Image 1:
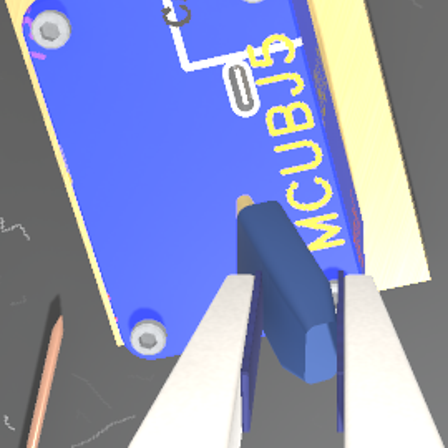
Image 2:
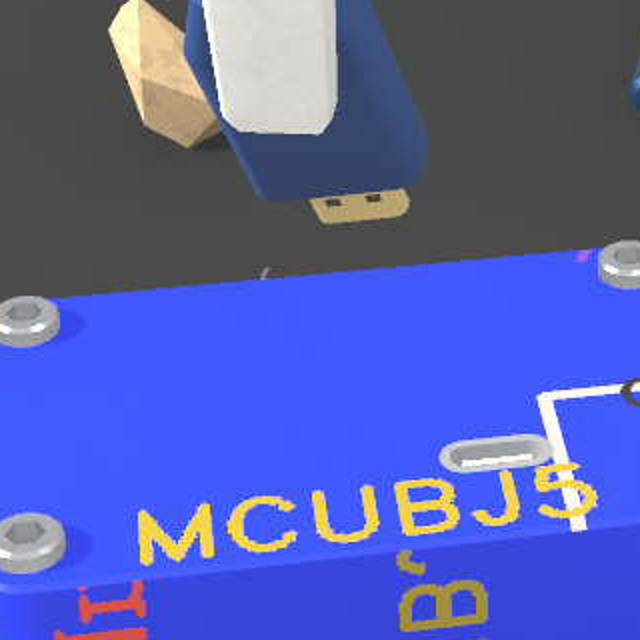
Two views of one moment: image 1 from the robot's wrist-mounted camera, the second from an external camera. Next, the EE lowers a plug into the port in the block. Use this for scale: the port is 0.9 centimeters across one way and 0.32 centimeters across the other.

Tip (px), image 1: (243, 215)
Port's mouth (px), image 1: (241, 88)
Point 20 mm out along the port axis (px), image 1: (230, 130)
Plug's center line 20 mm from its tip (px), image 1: (288, 295)
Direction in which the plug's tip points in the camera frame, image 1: [-0.39, -0.42, 0.82]
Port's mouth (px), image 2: (496, 453)
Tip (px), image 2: (364, 210)
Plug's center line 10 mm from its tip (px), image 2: (332, 144)
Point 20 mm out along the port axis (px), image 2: (492, 277)
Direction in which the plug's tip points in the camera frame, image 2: [0.15, 0.55, 0.82]
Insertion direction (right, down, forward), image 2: [-0.04, 0.84, 0.55]
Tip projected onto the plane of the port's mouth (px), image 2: (378, 465)
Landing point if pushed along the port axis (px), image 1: (256, 146)

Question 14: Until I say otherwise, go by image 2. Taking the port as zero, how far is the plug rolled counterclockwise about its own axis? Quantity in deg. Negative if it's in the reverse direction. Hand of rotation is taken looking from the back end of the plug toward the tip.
-13

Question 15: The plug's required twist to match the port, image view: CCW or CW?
CCW

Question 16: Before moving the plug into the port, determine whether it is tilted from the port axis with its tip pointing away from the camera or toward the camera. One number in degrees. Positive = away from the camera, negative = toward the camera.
22

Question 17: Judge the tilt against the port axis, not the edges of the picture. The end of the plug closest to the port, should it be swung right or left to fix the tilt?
It should be swung left.

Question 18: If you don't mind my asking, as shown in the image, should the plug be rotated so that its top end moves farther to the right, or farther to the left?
Its top end should move 13° farther to the right.

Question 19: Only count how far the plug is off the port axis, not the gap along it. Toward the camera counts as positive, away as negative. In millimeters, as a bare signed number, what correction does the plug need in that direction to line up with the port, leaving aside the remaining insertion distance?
-1.0

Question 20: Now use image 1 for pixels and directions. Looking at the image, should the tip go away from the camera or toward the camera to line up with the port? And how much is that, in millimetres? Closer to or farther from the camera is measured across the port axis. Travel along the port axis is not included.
10.2 mm toward

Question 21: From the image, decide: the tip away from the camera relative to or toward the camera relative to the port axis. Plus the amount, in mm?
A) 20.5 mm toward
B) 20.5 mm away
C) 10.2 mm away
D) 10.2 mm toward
C

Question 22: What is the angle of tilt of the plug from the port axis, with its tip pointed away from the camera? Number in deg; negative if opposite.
-6
